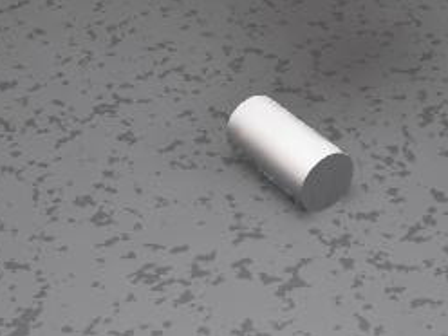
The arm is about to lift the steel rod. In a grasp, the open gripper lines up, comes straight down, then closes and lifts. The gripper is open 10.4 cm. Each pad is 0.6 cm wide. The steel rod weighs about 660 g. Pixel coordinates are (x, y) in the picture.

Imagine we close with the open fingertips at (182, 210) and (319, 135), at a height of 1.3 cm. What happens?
It's held firmly, and lifts cleanly.
